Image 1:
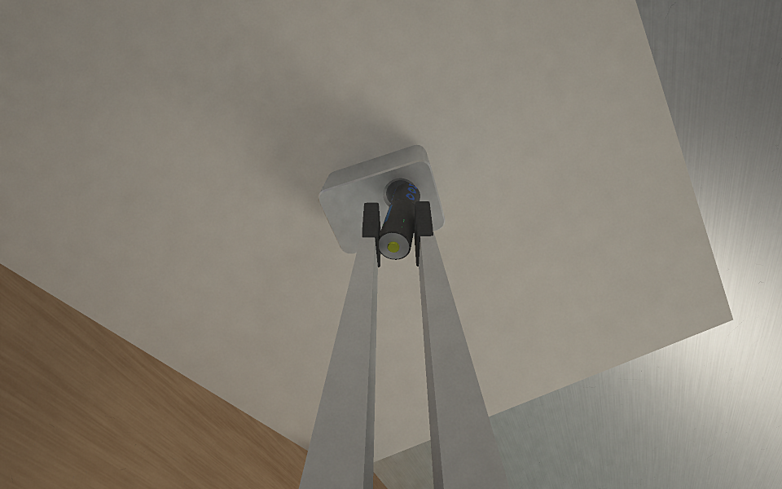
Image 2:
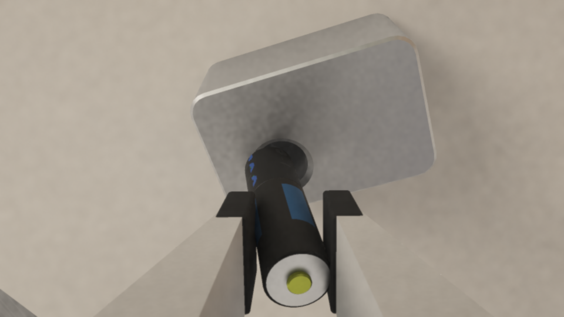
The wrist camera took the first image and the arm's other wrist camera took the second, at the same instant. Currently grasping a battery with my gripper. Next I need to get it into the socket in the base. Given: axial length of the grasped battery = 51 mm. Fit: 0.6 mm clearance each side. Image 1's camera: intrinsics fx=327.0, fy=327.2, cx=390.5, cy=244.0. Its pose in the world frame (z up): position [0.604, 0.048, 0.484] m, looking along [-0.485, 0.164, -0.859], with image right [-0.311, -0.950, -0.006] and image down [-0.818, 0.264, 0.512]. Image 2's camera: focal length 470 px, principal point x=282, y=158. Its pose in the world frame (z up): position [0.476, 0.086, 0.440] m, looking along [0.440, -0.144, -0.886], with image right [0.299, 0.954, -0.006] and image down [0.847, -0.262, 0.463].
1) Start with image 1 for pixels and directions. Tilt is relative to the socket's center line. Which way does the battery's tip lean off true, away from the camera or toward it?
Toward
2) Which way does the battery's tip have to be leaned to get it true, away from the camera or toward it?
Away
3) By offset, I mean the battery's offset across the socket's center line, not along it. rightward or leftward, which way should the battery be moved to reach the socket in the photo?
leftward
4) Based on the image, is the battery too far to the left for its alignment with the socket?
No
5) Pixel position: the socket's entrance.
x=400, y=194
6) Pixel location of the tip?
x=407, y=195
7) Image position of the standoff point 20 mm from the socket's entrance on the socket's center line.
x=401, y=210
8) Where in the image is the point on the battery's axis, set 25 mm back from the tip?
x=401, y=217
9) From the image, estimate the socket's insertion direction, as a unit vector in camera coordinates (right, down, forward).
[0.01, -0.51, 0.86]
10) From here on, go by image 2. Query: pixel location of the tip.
x=269, y=168
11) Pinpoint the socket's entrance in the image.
x=281, y=167
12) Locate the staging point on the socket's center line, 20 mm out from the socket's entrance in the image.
x=281, y=204
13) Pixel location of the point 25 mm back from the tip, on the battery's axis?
x=281, y=213
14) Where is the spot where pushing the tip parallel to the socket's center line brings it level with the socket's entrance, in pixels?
x=269, y=166
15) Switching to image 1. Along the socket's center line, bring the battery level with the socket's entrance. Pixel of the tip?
x=407, y=194
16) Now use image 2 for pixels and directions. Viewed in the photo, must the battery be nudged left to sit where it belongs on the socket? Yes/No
No
